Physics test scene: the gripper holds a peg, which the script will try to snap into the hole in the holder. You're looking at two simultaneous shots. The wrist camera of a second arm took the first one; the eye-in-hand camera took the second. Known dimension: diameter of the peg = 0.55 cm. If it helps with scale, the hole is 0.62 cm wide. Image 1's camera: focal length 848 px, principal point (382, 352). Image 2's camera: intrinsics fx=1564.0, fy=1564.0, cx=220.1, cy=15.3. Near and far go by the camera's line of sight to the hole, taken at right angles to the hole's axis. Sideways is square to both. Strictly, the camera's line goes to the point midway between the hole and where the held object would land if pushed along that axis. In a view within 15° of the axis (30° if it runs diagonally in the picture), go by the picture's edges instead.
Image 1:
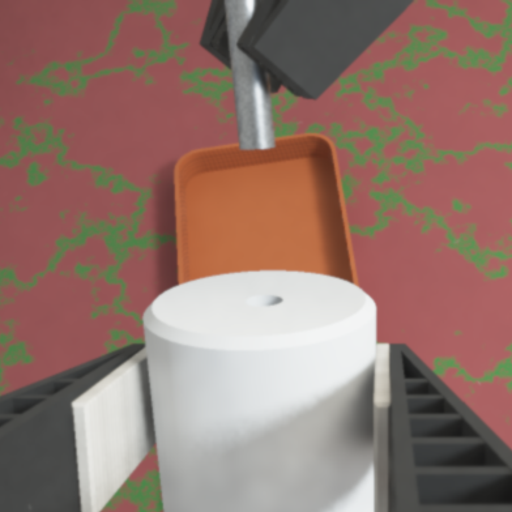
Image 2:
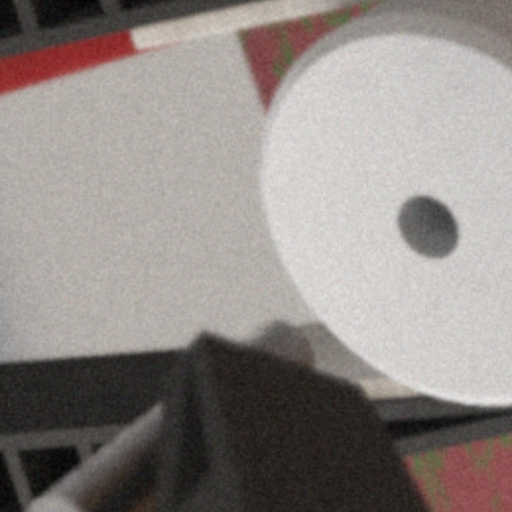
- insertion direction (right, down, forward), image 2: [0.56, -0.28, 0.78]
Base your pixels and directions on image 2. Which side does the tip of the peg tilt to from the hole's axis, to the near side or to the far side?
far side
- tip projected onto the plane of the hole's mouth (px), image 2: (428, 228)
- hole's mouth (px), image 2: (427, 227)
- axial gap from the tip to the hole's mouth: 24.7 mm
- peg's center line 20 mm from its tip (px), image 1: (244, 8)
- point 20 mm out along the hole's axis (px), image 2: (313, 324)
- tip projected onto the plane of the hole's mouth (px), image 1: (265, 300)
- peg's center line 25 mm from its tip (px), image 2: (94, 510)
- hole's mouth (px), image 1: (264, 300)
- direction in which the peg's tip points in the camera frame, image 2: [0.52, -0.23, 0.82]
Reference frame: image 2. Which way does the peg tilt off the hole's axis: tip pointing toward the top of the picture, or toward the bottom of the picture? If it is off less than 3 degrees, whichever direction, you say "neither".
neither
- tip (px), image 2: (283, 353)
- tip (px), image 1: (257, 147)
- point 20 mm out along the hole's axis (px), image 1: (257, 178)
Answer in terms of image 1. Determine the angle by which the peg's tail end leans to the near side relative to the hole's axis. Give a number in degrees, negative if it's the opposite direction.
-4
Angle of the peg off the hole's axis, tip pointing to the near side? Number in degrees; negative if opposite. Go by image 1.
4
